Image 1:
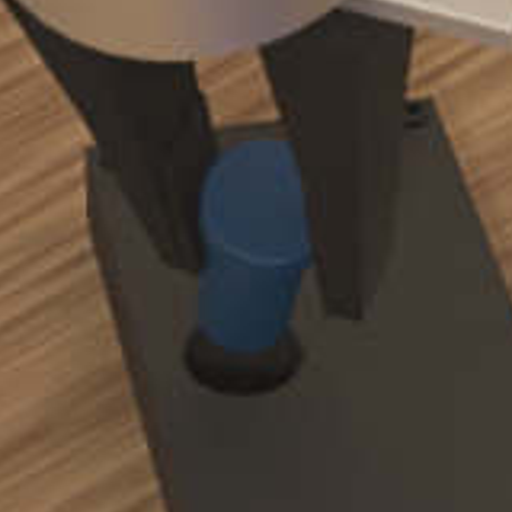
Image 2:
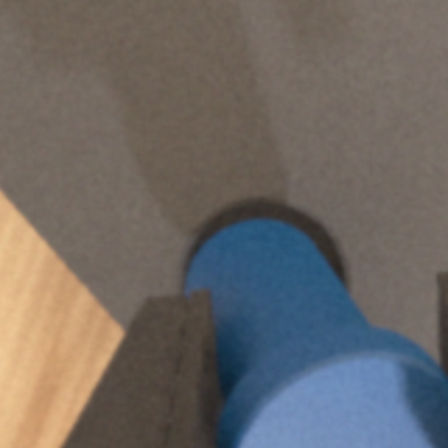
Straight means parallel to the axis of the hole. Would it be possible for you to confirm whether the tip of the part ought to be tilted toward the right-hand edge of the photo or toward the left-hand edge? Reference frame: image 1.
It ought to be tilted toward the right-hand edge.

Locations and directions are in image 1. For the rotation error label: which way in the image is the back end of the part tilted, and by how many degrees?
Right, 5.9°

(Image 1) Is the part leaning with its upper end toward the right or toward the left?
Its upper end is leaning toward the right.

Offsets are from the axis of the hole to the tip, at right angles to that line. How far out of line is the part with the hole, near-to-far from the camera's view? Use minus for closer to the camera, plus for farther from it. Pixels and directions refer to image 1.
+1.3 mm

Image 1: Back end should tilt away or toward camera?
away

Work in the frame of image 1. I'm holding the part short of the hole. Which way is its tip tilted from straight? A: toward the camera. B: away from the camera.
B
